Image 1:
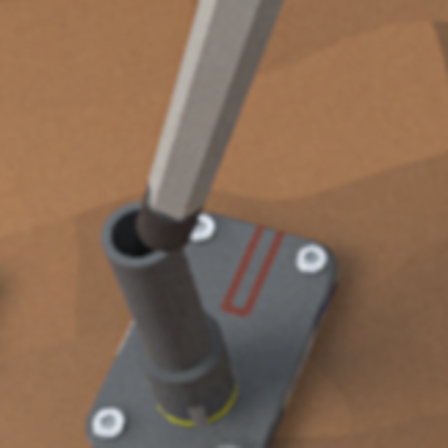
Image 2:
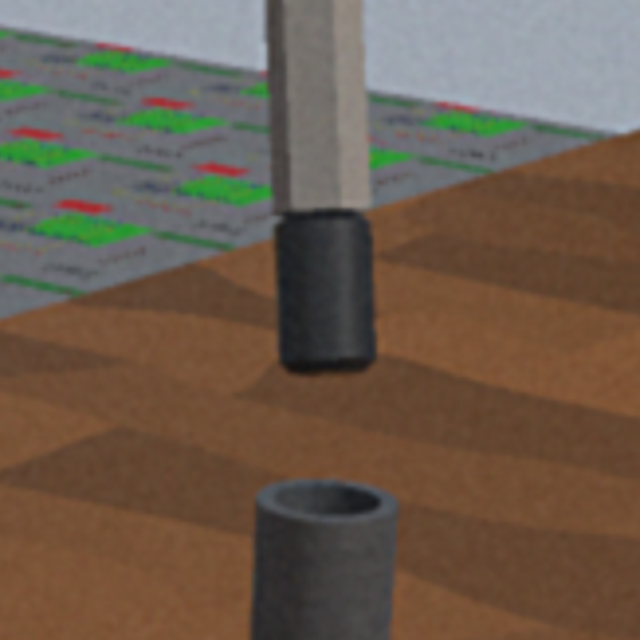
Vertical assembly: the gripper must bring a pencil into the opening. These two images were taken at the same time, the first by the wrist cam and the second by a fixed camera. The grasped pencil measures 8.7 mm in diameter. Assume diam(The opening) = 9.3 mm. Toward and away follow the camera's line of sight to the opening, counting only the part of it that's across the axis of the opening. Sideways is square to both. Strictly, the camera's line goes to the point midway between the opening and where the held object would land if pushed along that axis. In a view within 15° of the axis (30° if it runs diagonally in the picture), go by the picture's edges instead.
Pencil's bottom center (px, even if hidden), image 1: [164, 228]
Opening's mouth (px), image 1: [139, 233]
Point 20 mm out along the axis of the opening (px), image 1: [113, 163]
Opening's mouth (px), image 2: [327, 499]
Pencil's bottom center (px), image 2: [328, 373]
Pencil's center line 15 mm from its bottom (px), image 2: [321, 202]
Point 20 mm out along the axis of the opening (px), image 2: [339, 274]
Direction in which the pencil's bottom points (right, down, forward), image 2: [0.04, 1.00, -0.05]
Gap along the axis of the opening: 9.1 mm
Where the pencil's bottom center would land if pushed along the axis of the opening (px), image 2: [322, 473]
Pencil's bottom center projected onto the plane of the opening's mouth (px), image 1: [174, 258]
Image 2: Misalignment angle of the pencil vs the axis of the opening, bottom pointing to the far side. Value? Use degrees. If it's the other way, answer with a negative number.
-19
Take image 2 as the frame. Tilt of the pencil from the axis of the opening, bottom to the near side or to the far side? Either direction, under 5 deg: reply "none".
Near side
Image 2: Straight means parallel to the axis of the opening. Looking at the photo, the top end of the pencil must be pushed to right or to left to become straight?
right
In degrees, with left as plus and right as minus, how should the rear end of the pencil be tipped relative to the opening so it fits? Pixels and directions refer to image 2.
-5°
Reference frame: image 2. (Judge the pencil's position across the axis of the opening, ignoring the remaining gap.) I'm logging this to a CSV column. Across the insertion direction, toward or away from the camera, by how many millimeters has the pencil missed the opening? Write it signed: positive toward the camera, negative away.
-7.8
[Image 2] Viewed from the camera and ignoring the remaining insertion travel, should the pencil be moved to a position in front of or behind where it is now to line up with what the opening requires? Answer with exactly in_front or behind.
in_front
